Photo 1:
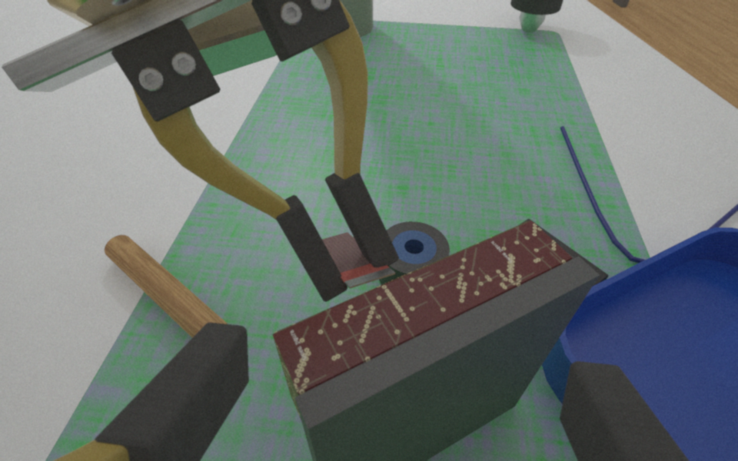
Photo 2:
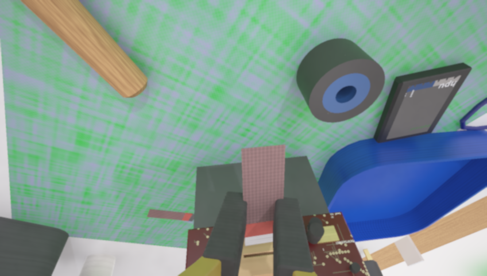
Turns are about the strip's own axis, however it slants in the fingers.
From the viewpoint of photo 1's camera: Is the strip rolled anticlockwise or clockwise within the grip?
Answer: Clockwise

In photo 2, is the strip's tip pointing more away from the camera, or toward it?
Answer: Away

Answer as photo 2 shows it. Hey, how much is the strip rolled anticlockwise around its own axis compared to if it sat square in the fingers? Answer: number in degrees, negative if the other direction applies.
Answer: 17

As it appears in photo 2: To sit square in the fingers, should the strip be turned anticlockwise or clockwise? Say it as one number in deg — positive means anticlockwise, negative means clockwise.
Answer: -17
